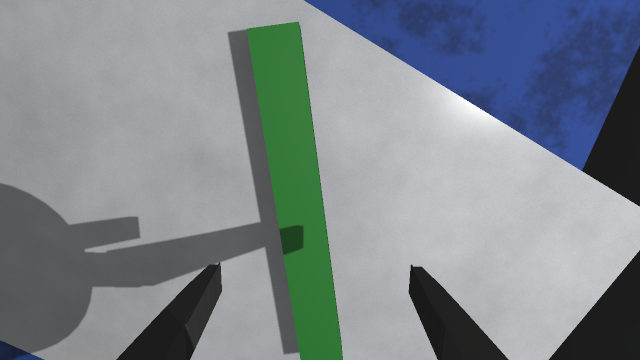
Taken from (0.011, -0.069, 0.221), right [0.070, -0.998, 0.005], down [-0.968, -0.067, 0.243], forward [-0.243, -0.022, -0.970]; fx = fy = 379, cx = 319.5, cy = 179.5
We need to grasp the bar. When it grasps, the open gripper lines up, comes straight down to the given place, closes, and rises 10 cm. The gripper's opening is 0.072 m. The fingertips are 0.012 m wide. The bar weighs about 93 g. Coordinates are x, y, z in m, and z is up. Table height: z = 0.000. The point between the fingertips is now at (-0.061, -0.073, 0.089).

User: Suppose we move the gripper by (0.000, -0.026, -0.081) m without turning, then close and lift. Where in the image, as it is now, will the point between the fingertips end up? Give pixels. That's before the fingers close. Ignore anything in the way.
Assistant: (360, 212)

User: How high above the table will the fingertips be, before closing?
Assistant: 0.008 m

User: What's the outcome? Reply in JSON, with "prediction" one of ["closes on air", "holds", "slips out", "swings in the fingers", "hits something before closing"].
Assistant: {"prediction": "hits something before closing"}

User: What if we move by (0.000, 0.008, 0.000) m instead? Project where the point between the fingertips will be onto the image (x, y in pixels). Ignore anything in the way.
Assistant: (295, 276)

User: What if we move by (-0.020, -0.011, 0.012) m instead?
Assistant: (341, 344)

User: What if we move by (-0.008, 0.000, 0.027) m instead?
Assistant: (313, 342)

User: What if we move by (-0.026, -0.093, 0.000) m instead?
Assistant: (541, 349)

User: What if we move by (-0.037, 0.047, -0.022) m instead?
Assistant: (209, 321)

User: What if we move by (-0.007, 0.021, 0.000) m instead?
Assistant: (260, 291)

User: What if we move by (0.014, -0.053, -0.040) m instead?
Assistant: (428, 217)
